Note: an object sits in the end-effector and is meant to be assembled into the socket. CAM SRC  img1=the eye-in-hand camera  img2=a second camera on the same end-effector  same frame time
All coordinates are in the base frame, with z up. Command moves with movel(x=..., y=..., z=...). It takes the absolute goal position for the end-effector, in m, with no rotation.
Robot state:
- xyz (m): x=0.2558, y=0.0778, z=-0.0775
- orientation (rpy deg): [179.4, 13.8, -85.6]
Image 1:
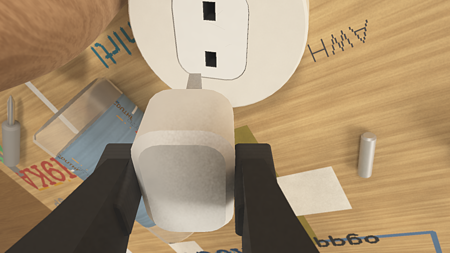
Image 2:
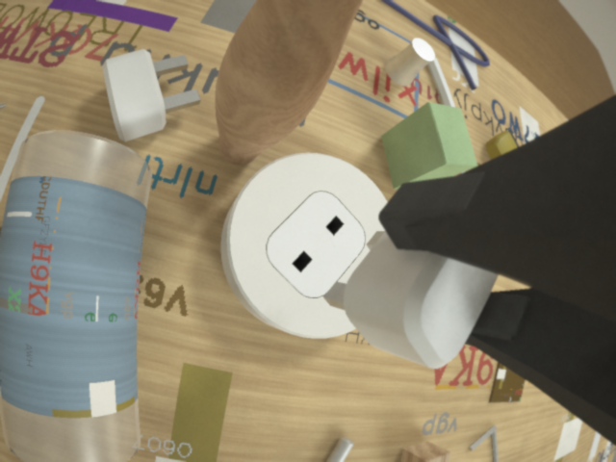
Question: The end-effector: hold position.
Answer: movel(x=0.2558, y=0.0778, z=-0.0775)
